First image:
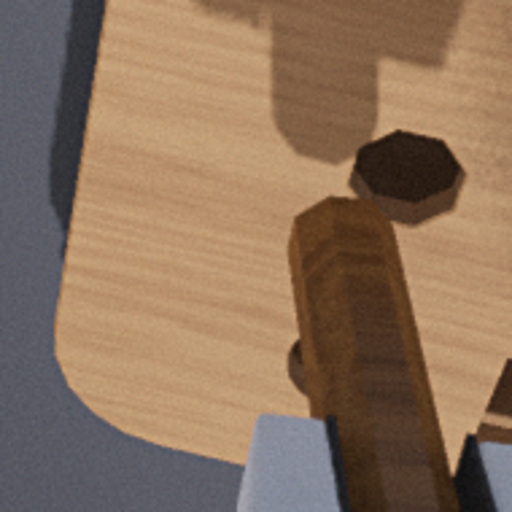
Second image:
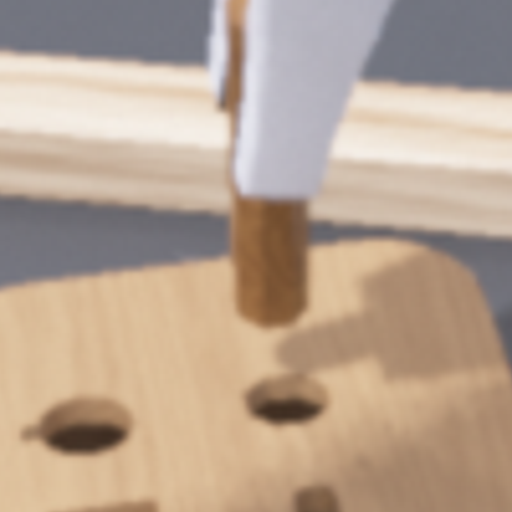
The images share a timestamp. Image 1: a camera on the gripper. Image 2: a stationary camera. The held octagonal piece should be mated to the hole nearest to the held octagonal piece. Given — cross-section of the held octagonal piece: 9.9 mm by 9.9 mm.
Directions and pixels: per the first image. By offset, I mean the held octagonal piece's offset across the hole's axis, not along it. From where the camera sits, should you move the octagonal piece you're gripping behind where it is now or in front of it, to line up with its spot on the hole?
Behind

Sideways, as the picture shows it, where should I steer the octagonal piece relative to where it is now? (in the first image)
Further right

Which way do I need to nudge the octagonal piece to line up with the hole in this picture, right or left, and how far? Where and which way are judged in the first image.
Right, 6.1 mm

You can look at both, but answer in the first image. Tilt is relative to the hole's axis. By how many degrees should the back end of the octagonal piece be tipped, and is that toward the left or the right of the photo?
10.9°, toward the left.

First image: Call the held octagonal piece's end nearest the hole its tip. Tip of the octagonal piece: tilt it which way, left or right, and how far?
10.9° to the right

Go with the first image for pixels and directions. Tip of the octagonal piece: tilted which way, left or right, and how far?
10.9° to the left
